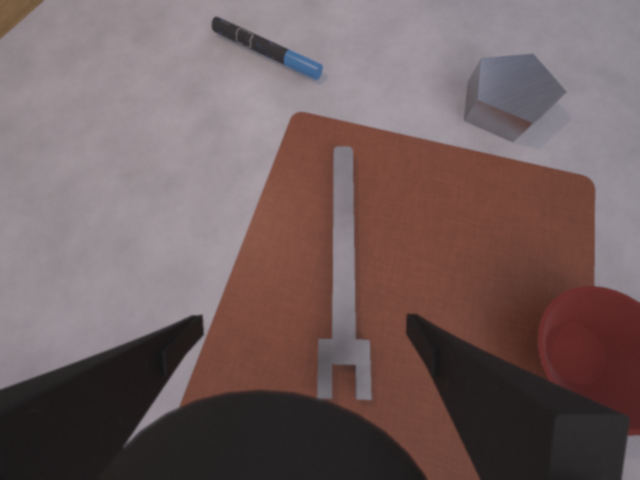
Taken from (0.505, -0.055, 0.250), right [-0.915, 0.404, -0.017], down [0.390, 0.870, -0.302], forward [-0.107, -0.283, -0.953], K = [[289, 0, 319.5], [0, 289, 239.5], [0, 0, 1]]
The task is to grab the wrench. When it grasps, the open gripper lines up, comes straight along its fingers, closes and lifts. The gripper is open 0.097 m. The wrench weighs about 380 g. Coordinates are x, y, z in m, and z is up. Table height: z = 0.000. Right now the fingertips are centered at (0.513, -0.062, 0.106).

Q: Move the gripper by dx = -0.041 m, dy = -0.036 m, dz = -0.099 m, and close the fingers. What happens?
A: It's held firmly, and lifts cleanly.

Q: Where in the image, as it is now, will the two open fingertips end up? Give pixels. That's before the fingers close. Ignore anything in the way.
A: (283, 267) and (397, 266)
